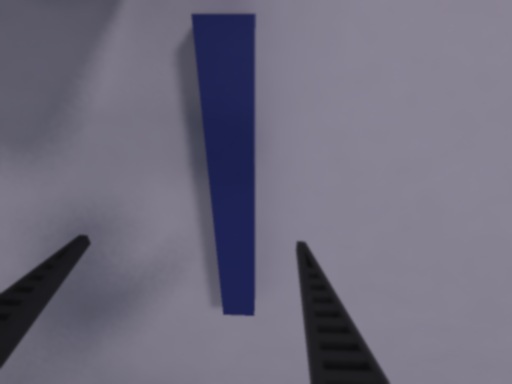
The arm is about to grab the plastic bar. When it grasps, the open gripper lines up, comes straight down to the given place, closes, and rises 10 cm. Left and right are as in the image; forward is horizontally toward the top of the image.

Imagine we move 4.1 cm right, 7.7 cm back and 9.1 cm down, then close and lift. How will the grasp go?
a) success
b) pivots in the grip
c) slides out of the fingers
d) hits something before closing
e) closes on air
d
